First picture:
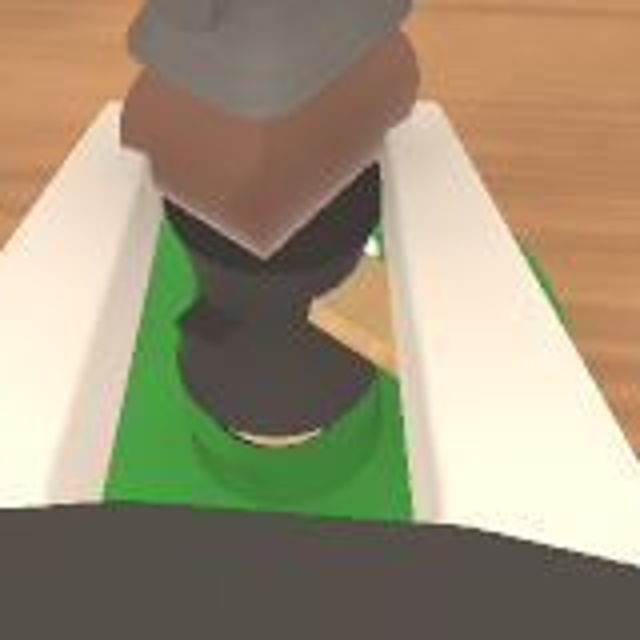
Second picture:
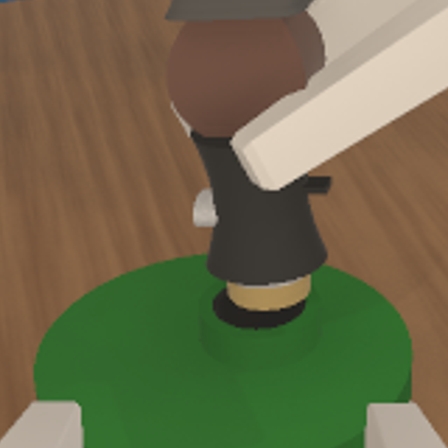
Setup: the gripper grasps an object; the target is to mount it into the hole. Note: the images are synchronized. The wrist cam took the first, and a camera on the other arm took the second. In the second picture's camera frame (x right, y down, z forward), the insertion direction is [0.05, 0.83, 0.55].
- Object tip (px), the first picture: (278, 389)
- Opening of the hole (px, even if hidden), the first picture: (280, 382)
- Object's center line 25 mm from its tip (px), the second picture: (257, 166)
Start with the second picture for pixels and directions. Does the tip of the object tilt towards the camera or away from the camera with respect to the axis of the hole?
Towards
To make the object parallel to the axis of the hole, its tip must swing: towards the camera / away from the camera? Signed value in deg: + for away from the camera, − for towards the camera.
6
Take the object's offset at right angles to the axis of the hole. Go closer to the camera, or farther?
Closer.
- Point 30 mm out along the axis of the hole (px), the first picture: (244, 201)
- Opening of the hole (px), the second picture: (259, 303)
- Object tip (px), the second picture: (270, 291)
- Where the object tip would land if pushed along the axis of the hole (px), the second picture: (270, 299)
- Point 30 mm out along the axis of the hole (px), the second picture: (250, 158)
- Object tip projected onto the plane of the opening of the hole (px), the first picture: (280, 399)
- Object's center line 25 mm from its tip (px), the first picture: (275, 239)
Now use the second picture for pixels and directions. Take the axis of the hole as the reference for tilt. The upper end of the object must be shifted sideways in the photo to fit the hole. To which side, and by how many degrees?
Right, 2°
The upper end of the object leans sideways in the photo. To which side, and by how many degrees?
Left, 2°
